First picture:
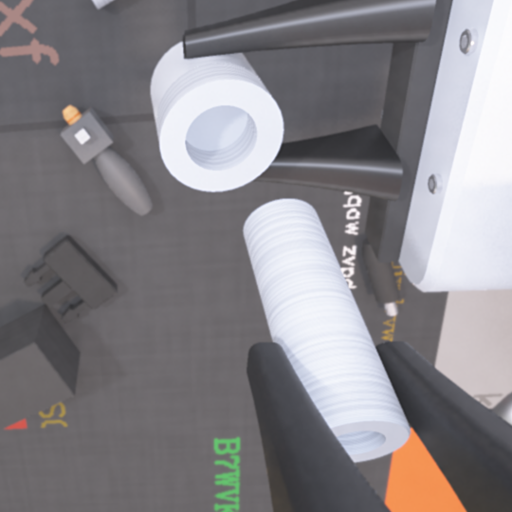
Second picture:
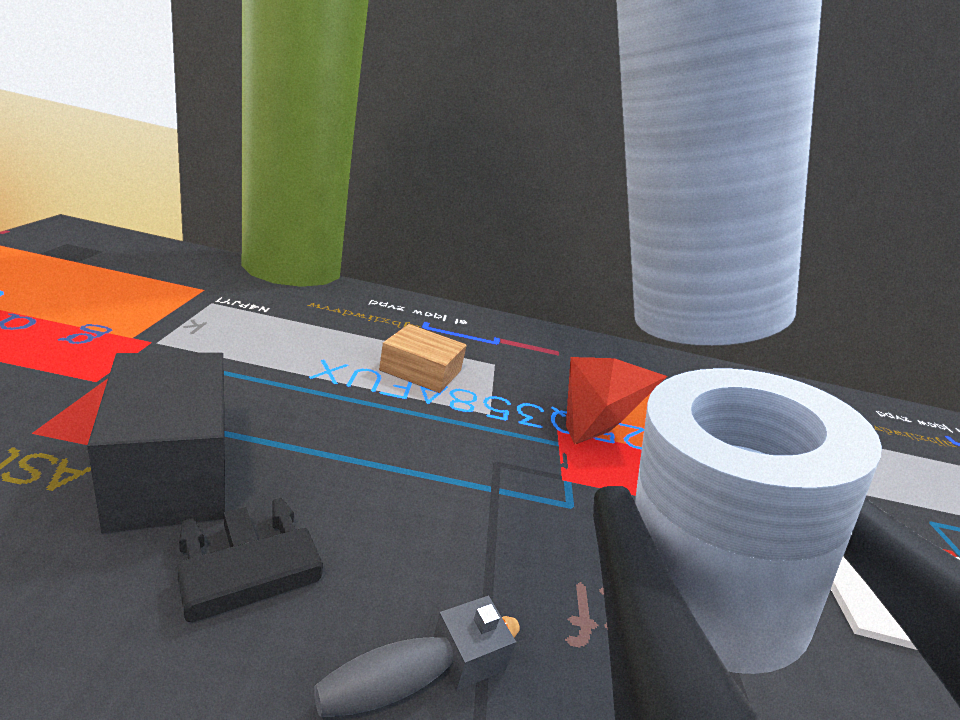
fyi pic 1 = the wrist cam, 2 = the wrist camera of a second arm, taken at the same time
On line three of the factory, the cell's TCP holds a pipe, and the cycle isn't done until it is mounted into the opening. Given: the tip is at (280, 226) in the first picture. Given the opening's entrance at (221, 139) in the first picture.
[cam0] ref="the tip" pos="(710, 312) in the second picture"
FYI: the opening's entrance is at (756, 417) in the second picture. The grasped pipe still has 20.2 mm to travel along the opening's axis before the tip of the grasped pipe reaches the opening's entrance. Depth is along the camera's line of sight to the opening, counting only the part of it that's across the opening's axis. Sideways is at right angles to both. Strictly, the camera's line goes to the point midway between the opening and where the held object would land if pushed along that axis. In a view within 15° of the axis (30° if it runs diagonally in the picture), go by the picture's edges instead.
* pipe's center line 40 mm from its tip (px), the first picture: (338, 391)
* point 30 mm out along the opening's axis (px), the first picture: (247, 207)
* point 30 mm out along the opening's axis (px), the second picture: (808, 199)
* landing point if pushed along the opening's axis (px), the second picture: (684, 460)
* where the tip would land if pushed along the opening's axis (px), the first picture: (258, 180)

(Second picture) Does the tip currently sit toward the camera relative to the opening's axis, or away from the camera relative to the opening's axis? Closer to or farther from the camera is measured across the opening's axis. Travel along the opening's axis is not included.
toward

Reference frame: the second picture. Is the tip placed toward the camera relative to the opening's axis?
yes

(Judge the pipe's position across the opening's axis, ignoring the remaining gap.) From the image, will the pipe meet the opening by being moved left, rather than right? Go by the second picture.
No

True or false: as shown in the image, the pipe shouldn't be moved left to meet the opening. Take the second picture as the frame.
True

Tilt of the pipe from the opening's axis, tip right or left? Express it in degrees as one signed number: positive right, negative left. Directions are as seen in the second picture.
+8

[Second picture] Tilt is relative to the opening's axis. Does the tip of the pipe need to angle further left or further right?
Further left
